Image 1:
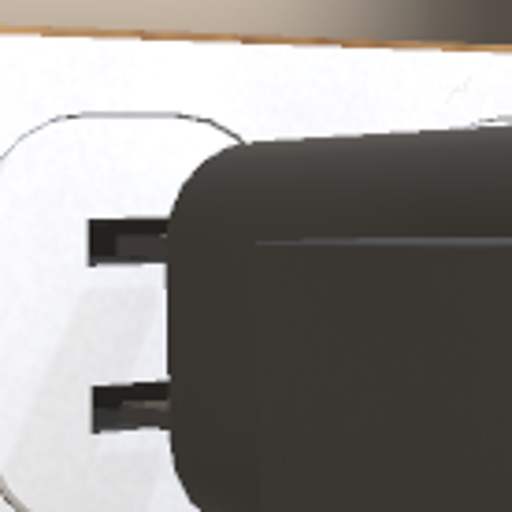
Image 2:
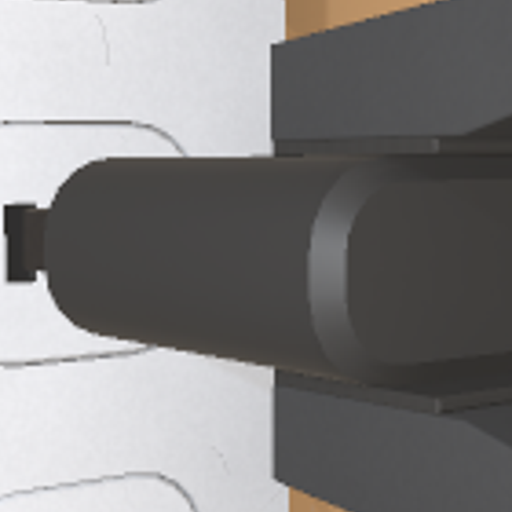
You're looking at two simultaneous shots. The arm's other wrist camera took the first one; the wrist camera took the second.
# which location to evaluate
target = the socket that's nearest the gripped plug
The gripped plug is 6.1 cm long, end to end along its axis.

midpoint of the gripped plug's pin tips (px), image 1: (153, 327)
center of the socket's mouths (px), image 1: (139, 323)
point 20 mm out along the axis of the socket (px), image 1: (275, 332)
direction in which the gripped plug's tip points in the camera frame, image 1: [-0.64, 0.00, 0.77]
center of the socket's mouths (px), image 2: (75, 241)
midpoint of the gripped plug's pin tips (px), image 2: (83, 236)
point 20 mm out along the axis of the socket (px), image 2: (171, 248)
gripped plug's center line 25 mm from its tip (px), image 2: (209, 246)
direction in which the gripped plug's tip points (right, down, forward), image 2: [-0.65, 0.00, 0.76]
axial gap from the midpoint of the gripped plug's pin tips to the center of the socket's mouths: 1.3 mm
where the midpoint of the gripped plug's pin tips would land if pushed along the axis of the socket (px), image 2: (77, 236)
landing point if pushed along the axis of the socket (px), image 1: (145, 326)

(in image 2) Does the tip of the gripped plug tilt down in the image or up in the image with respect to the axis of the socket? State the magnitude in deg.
0°

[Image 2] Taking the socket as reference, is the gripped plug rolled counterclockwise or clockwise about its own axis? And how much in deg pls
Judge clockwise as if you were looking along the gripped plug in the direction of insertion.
0°
